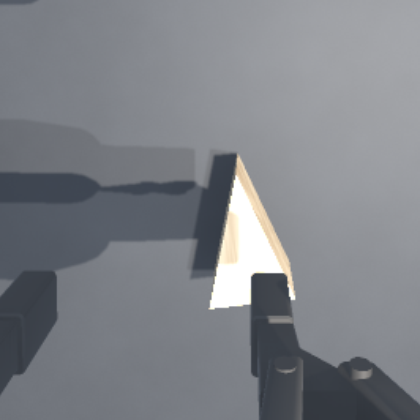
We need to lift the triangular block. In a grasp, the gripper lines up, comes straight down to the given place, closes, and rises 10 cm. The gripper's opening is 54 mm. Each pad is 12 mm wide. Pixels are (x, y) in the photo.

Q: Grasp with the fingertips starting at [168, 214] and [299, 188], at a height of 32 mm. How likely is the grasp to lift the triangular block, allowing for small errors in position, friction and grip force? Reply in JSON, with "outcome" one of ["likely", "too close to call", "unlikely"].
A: {"outcome": "too close to call"}
